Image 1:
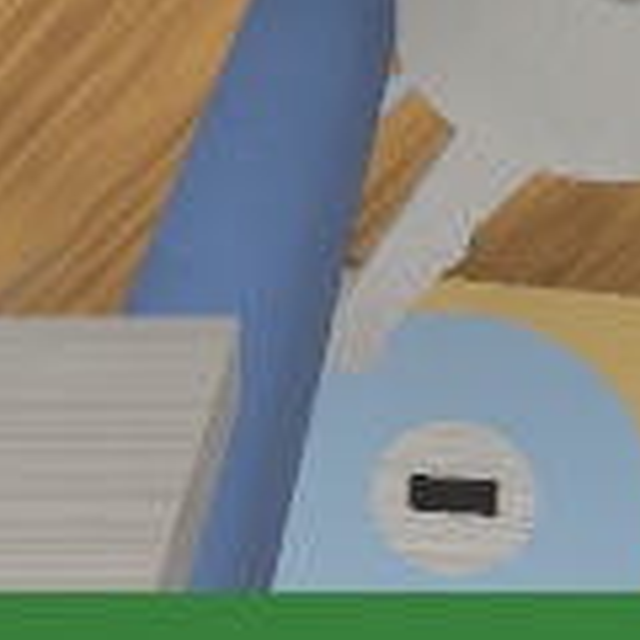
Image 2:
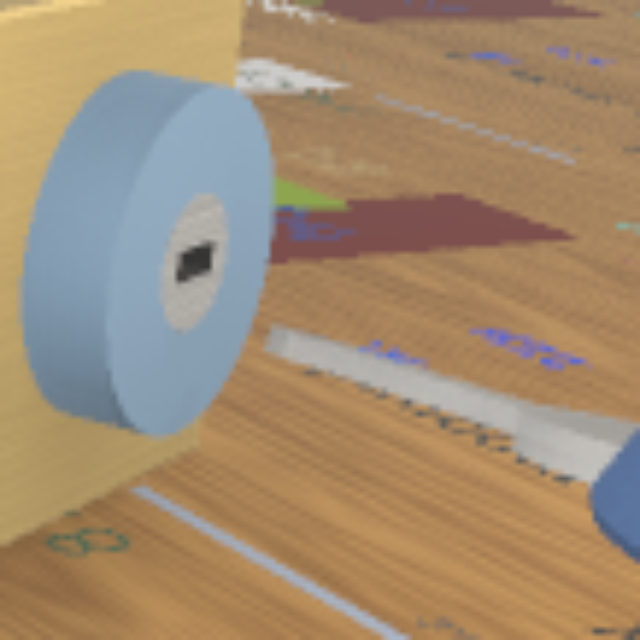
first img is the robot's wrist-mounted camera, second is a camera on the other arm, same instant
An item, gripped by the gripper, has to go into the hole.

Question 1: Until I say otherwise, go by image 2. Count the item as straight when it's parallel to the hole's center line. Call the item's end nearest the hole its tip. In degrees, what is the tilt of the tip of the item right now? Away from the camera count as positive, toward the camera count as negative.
+15.7°
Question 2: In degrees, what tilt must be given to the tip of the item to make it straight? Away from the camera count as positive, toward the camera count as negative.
-15.7°
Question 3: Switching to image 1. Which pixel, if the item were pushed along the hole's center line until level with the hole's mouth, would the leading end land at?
(344, 390)
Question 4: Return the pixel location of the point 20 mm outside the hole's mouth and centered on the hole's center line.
(486, 340)
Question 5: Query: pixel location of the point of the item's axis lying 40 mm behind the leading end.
(568, 45)
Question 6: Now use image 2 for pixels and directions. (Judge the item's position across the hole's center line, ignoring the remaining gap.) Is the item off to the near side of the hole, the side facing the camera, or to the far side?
far
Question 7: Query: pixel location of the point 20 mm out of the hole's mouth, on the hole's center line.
(407, 309)
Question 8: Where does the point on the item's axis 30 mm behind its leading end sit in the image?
(548, 427)
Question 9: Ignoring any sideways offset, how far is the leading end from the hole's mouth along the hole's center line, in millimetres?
4.4 mm
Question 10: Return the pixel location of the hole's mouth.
(194, 262)
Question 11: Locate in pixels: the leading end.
(274, 339)
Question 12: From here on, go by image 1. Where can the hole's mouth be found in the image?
(454, 495)
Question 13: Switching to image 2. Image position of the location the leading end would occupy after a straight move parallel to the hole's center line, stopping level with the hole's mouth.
(230, 328)
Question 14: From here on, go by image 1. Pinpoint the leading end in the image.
(349, 357)
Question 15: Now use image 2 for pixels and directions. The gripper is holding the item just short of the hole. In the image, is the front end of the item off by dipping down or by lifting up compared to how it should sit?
up
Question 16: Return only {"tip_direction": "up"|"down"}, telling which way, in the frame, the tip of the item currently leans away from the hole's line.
{"tip_direction": "up"}
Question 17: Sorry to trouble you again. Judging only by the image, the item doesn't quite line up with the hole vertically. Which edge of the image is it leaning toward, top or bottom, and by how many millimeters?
Bottom, 5.1 mm
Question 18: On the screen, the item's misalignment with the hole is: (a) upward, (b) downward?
(b) downward
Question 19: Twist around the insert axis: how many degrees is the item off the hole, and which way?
12.8°, clockwise
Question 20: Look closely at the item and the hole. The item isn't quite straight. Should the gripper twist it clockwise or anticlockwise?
anticlockwise
